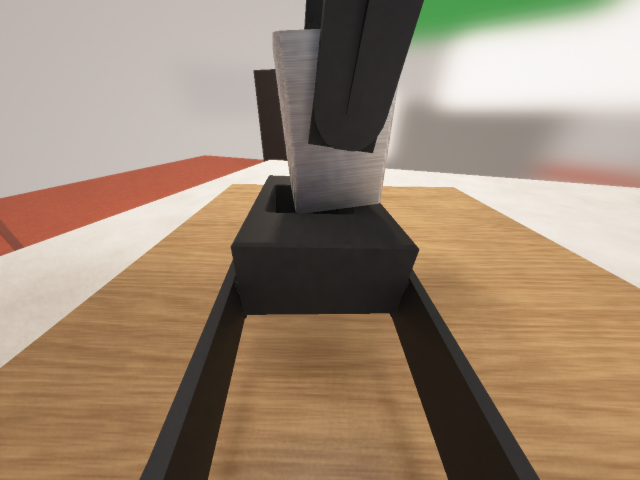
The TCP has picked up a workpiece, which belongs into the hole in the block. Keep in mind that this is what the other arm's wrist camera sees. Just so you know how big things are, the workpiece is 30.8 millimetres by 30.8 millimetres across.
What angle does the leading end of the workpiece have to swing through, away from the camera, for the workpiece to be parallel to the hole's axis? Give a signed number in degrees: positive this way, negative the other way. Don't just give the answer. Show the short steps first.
Leading end at (330, 190)
10 mm back along its center line: (330, 165)
If it were straight, that would be at (332, 164)
The difference has a component of 0.6 px toward the camera
At about 0.57 px/mm, that's 0.6 / 0.57 = 1.1 mm
Its rear end leans asin(1.1 / 10) = 6° that way, so its leading end points away from the camera
Final answer: -6
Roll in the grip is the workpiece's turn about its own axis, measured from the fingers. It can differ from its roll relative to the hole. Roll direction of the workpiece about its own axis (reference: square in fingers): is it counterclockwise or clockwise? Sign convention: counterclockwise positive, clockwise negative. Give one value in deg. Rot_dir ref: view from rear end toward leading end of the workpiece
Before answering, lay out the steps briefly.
Across its leading end, its midline runs from (292, 195) to (367, 186)
Square in the fingers, that would run from (292, 195) to (366, 185)
So it's rolled about 0°
Final answer: 0
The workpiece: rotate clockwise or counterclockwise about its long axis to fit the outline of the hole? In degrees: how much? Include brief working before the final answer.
Across its leading end, its midline runs from (292, 195) to (367, 186)
Matched to the hole, that would run from (292, 193) to (368, 187)
So it's rolled about 6° counterclockwise
Final answer: clockwise, 6°
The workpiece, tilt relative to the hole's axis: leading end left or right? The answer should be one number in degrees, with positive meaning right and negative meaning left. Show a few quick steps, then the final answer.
Leading end at (330, 190)
10 mm back along its center line: (330, 165)
If it were straight, that would be at (332, 164)
The difference has a component of 2.7 px left
At about 2.65 px/mm, that's 2.7 / 2.65 = 1.0 mm
Its rear end leans asin(1.0 / 10) = 6° that way, so its leading end points right
Final answer: +6
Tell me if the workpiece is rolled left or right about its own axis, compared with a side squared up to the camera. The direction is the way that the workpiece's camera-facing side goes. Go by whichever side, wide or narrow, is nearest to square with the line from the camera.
right
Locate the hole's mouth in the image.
(309, 197)
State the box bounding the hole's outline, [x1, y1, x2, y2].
[265, 184, 354, 214]
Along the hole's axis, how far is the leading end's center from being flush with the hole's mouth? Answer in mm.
3.3 mm
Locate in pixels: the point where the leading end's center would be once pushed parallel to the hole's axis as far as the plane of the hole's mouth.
(329, 198)
